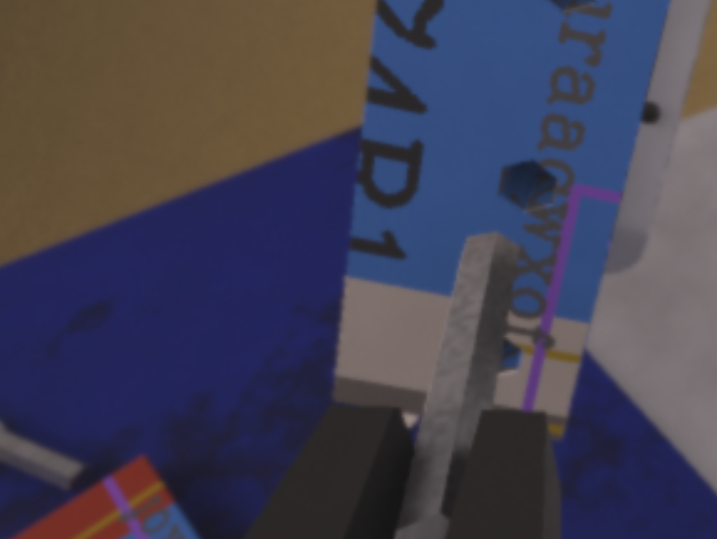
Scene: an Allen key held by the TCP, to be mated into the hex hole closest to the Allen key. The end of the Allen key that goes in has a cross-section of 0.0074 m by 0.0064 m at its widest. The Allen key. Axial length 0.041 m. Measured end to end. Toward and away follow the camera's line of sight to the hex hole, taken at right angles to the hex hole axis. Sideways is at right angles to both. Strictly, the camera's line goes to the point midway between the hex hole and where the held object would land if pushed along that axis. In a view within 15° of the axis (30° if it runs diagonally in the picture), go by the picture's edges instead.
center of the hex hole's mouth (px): (528, 186)
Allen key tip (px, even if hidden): (491, 249)
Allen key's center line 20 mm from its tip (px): (460, 395)
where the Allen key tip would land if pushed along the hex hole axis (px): (509, 204)
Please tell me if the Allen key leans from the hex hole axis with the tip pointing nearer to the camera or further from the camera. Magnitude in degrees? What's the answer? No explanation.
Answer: nearer, 9 deg
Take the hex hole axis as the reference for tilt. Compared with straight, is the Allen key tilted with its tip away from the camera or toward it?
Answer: It's tilted with its tip toward the camera.
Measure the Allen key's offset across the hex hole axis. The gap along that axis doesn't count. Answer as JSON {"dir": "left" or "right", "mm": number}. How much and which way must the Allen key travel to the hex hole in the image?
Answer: {"dir": "right", "mm": 1}
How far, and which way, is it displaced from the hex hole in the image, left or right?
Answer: 1 mm left
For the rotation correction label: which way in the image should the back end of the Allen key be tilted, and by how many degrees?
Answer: Left, 8°
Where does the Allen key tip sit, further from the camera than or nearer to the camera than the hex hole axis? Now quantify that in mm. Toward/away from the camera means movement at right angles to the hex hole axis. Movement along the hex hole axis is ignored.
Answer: further, 4 mm
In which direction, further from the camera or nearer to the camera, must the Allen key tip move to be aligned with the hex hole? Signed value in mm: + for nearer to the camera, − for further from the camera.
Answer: 4
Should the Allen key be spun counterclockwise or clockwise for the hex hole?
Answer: Counterclockwise
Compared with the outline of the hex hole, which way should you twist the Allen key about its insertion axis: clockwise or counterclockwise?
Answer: Twist it counterclockwise.
